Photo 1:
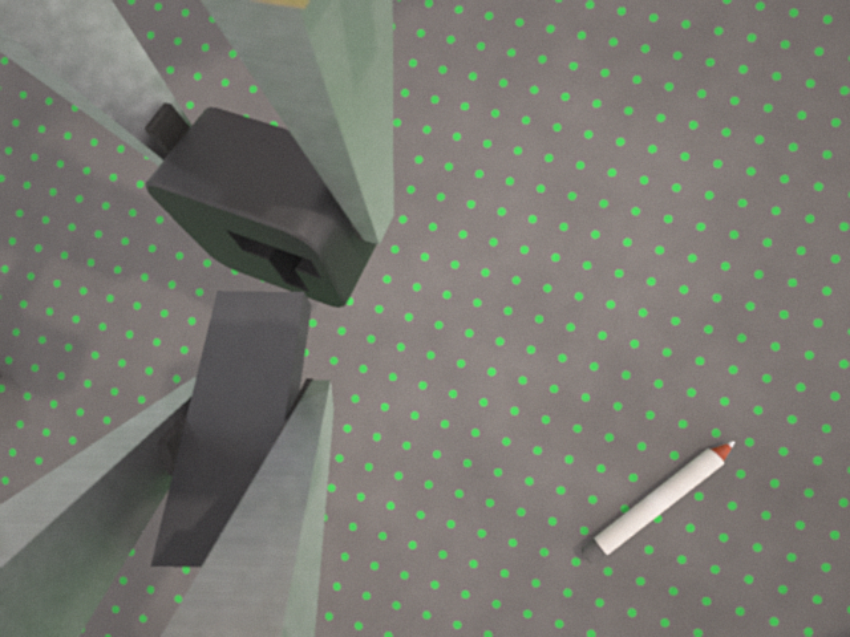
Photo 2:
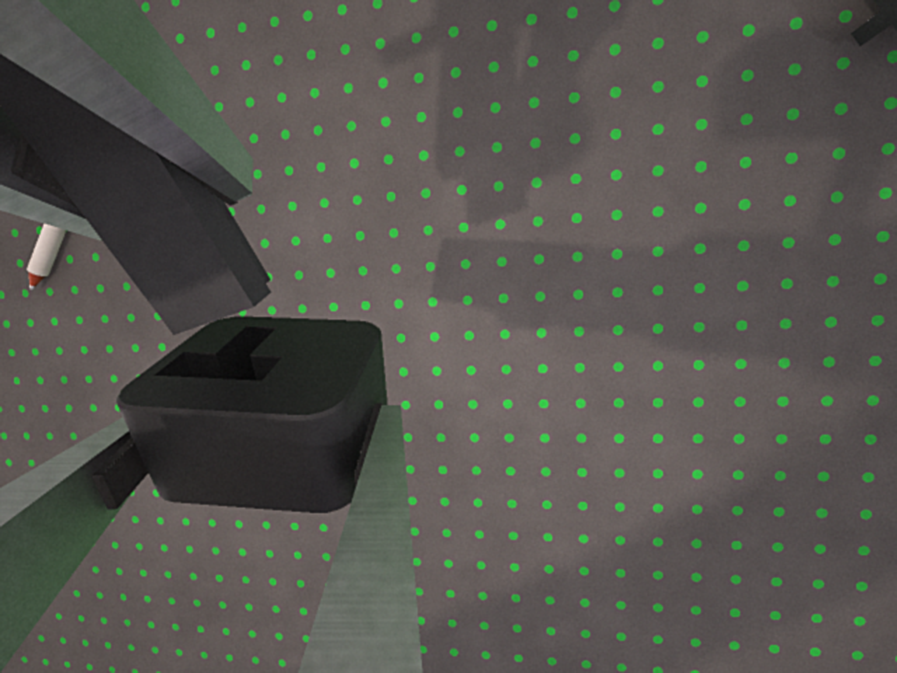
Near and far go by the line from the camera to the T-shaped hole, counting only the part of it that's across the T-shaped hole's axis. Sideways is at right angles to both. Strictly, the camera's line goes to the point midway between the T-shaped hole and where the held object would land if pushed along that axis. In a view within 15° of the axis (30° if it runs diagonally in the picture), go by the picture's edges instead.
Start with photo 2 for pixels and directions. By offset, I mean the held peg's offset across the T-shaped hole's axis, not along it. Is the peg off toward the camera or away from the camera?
away from the camera
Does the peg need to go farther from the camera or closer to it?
Closer to the camera, by 5 mm.
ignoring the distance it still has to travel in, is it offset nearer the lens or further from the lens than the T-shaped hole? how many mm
further from the lens, 5 mm
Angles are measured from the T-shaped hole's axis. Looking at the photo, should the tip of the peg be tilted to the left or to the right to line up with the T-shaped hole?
To the left.
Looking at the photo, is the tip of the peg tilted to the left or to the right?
To the right.
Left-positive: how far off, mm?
-3 mm
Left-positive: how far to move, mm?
3 mm
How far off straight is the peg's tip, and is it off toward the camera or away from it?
11.2°, toward the camera
